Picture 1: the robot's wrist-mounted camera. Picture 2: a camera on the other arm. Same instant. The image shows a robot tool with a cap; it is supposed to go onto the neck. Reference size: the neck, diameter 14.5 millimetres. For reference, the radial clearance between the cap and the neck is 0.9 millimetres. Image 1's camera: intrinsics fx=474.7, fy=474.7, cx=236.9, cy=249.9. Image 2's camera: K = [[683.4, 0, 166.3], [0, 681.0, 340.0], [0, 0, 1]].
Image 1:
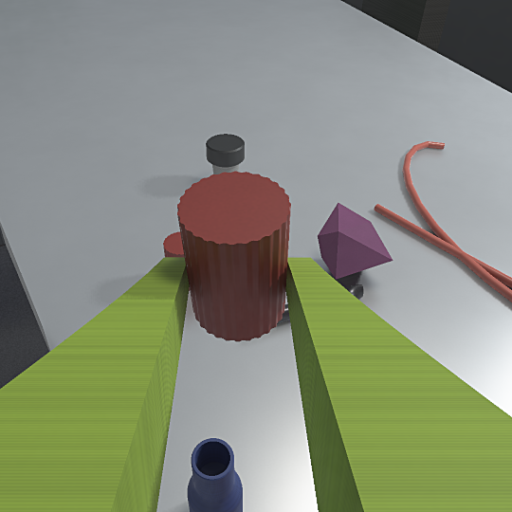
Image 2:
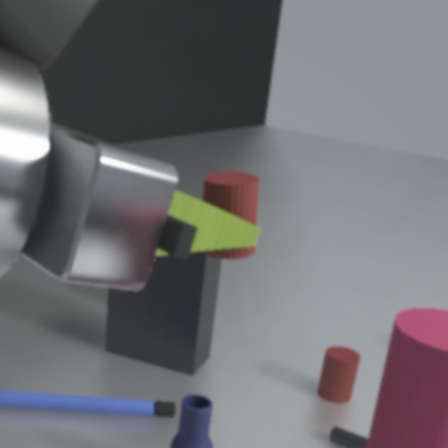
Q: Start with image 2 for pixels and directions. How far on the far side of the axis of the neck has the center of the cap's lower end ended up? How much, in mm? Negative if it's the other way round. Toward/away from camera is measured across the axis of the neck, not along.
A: -7
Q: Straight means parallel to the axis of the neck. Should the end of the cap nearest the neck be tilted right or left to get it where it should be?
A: left
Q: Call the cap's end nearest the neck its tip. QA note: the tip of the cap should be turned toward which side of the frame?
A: Left
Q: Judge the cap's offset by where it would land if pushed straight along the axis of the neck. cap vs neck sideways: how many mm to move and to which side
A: 5 mm, left
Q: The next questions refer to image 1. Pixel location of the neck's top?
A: [212, 458]
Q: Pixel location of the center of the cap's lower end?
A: [238, 302]
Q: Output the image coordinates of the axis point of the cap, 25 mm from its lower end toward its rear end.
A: [234, 221]
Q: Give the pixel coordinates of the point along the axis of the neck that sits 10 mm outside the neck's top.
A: [211, 443]
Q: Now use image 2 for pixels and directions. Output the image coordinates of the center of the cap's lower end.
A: [228, 250]
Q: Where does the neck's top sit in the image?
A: [197, 402]
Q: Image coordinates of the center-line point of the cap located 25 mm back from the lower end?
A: [230, 188]
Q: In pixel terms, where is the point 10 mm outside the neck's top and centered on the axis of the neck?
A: [199, 383]
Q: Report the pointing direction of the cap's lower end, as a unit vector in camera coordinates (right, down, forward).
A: [0.01, 0.89, 0.45]
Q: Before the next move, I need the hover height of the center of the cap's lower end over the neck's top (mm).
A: 76 mm
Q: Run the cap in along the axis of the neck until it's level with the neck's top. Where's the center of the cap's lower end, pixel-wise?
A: [208, 411]
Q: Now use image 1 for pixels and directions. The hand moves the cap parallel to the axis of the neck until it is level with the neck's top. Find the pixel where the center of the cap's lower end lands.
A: [238, 460]
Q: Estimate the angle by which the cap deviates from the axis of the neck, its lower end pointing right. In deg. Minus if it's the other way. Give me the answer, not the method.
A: 2
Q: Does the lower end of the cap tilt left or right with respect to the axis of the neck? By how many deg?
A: Right, 2°
